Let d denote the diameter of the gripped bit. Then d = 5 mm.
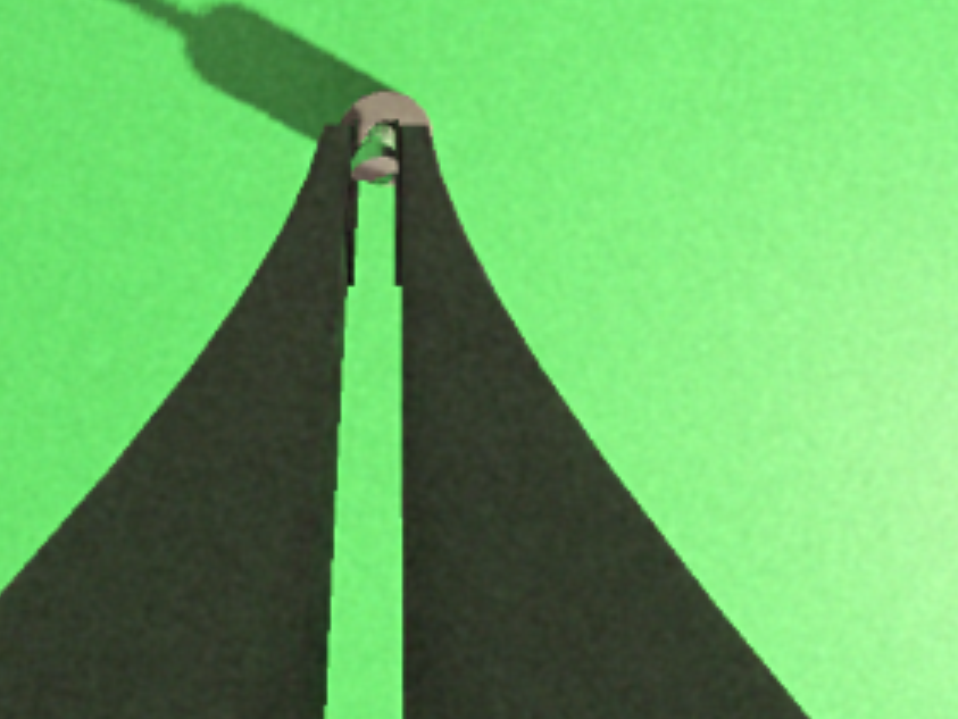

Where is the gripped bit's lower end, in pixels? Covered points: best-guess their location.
(380, 138)
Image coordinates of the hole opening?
(385, 138)
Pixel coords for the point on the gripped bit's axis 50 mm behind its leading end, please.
(375, 162)
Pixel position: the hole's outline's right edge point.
(404, 138)
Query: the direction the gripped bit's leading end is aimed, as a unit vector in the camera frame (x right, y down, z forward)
[0.00, -0.10, 1.00]
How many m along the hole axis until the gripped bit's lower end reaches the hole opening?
Unclear from nearly end-on: about 0.0000 to 0.0060 m. A side view would settle it.
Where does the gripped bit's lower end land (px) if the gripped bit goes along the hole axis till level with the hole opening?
(381, 137)
